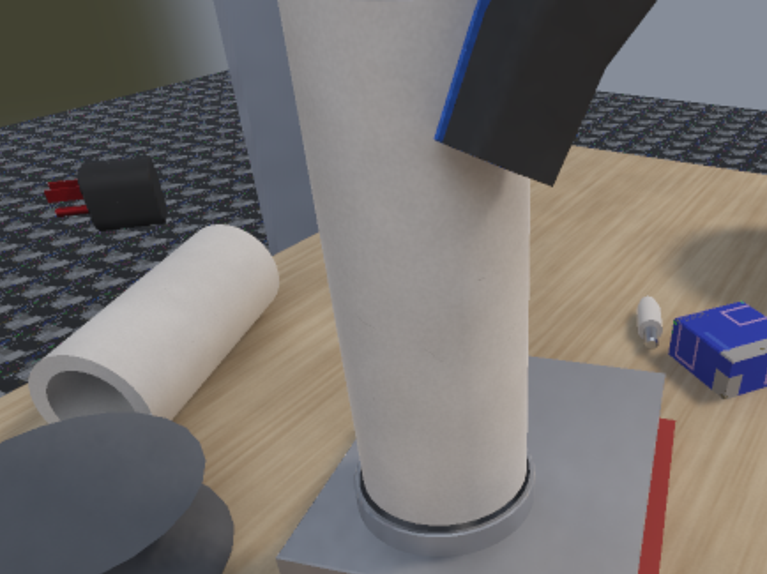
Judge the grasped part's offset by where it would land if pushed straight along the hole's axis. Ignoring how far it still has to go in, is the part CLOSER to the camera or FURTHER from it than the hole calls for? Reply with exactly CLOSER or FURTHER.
CLOSER
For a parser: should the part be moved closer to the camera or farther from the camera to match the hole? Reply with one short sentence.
It should be moved farther from the camera.
